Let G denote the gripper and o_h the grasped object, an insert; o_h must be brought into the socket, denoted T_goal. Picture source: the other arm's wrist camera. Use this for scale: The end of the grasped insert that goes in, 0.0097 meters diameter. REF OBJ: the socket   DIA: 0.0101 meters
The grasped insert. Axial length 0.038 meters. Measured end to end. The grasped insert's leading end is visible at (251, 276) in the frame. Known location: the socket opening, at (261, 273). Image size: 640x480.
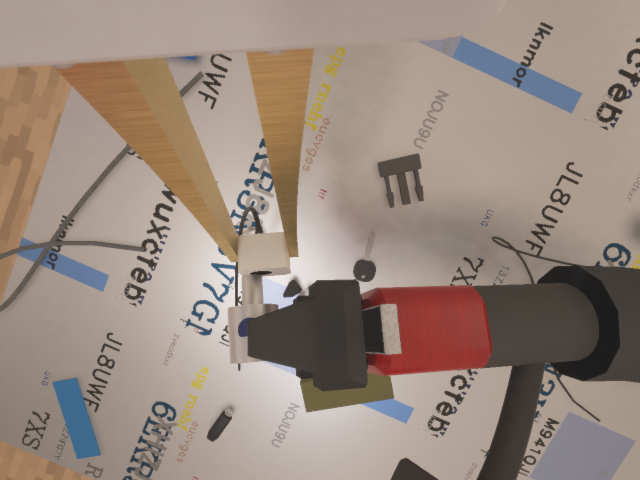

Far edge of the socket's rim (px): (261, 275)
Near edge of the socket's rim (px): (261, 270)
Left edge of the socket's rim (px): (249, 273)
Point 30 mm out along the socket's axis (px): (264, 341)
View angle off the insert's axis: 79°
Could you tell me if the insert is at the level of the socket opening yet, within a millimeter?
Yes
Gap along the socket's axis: 0.1 mm
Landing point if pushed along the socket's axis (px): (251, 275)
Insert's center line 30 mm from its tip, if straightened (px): (254, 342)
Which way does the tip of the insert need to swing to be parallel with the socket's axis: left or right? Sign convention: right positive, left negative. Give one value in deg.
0
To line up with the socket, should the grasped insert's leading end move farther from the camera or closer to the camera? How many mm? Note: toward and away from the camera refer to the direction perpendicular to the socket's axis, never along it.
Can't tell exactly from this view: probably between 14.0 mm closer and 3.0 mm closer. A closer look or another angle would help.
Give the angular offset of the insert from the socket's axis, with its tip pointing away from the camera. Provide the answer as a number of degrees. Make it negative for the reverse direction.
0
